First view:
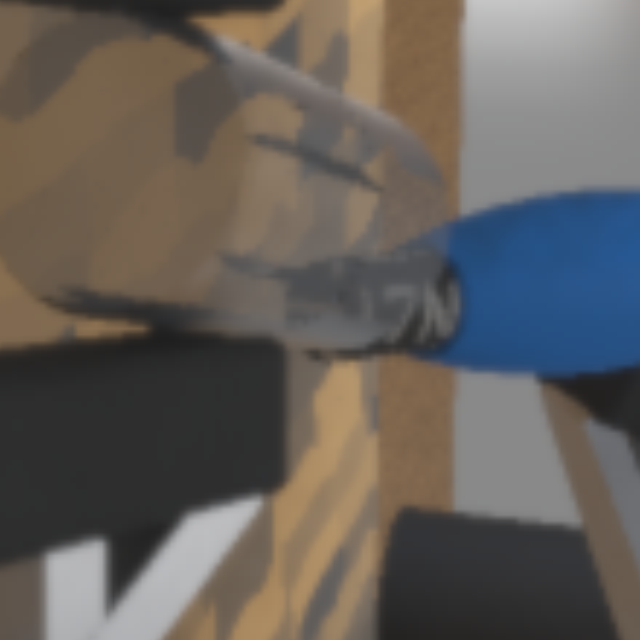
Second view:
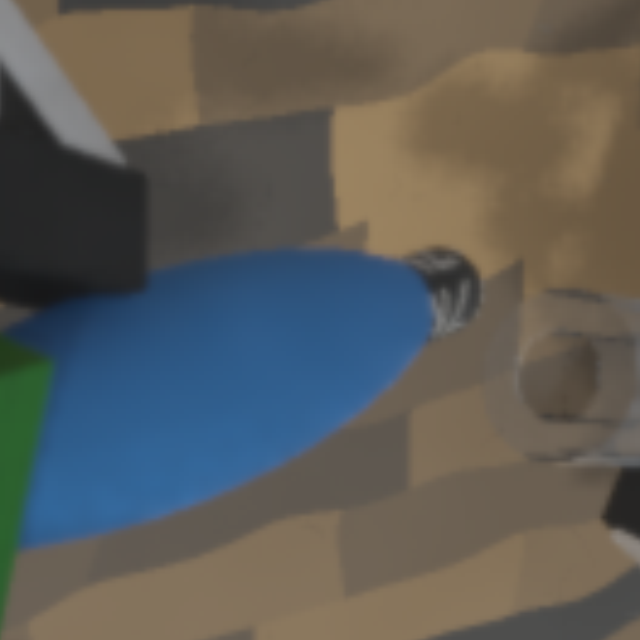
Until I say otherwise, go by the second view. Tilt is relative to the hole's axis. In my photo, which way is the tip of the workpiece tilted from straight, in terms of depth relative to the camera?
Away from the camera
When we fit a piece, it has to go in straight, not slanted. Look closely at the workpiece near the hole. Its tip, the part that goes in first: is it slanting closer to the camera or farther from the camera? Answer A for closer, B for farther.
B
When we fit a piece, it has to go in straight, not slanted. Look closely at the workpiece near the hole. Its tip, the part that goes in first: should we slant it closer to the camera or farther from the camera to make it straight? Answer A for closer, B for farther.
A
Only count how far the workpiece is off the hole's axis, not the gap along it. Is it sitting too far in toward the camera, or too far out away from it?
Too far out away from it
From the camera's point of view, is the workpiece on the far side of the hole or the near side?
The far side
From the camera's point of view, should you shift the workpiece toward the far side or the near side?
The near side
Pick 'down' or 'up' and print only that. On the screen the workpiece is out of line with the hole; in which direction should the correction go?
down
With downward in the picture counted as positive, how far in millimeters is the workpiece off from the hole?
-5 mm
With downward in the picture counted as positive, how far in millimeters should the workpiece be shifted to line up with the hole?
+5 mm
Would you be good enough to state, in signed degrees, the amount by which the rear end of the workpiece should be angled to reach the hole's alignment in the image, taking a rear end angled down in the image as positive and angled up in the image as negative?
-13°
